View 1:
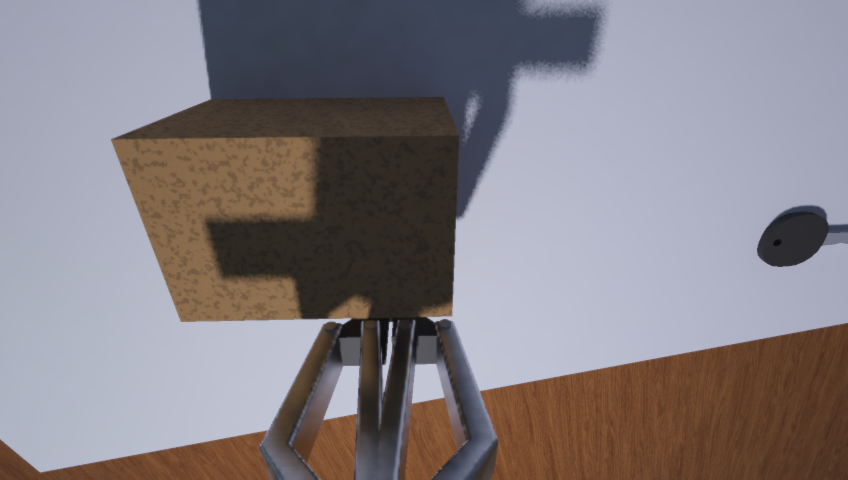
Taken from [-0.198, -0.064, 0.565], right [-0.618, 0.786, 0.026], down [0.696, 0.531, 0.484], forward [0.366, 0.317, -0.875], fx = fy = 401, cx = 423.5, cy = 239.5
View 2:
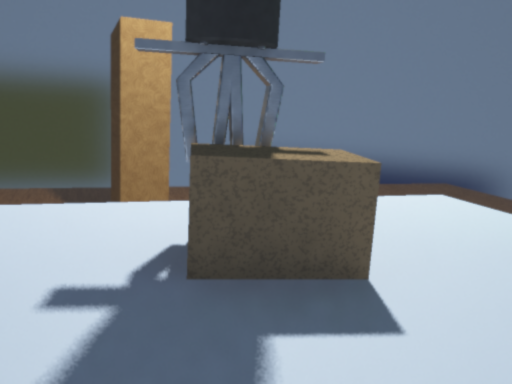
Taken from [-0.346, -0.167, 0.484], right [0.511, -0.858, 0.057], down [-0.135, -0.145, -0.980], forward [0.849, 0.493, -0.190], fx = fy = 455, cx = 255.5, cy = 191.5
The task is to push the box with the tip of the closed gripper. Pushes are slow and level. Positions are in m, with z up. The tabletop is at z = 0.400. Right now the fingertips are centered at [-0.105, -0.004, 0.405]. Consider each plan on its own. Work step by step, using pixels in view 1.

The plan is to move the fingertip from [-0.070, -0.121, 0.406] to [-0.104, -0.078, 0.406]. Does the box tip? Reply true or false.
Center of mass: [323, 200]
Path: [116, 198] to [249, 196]
The push is 0.006 m up, and the edge of the base is 0.046 m past the center of mass.
Tipping takes table friction over about 7.7, and most tables have less.
Answer: false

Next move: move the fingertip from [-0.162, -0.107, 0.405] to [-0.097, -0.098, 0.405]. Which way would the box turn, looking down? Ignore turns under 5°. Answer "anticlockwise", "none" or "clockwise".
Center of mass: [323, 200]
Path: [251, 27] to [199, 179]
Looking along the push, its line passes 0.048 m right of the center of mass.
Pushing on the right turns it counterclockwise.
Answer: anticlockwise

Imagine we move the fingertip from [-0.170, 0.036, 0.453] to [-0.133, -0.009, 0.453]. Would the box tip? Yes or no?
Center of mass: [323, 200]
Path: [589, 293] to [423, 299]
The push is 0.053 m up, and the edge of the base is 0.049 m past the center of mass.
Tipping takes table friction over about 0.9, and most tables have less.
Answer: No

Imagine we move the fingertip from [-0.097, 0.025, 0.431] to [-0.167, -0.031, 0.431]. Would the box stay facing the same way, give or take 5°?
Center of mass: [323, 200]
Path: [432, 356] to [433, 167]
Looking along the push, its line passes 0.040 m right of the center of mass.
Pushing on the right turns it counterclockwise.
Answer: No
